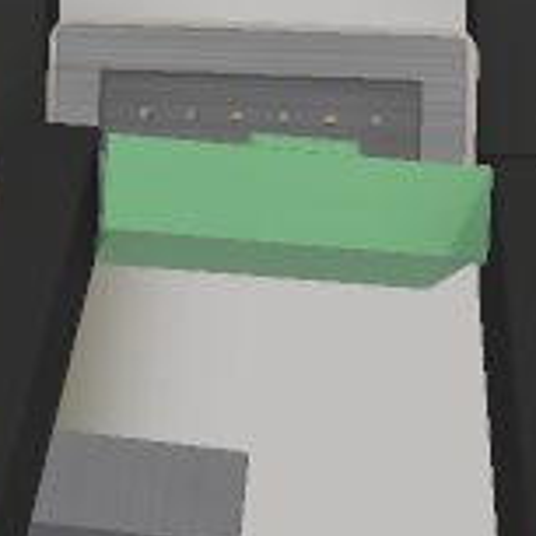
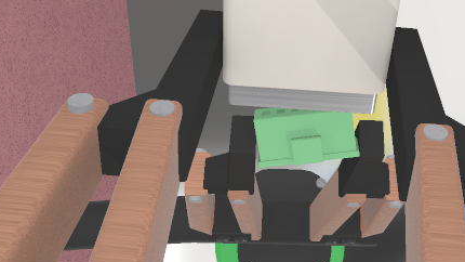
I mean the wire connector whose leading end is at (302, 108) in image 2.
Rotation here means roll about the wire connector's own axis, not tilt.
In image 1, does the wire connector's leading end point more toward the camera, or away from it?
Away
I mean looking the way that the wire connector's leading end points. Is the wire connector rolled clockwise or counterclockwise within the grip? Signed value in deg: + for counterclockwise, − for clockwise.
2
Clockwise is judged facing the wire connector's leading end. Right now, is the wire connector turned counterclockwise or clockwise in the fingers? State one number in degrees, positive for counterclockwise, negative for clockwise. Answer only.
-2
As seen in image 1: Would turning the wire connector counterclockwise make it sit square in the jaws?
No
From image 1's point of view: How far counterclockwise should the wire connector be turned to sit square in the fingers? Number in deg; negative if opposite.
-2
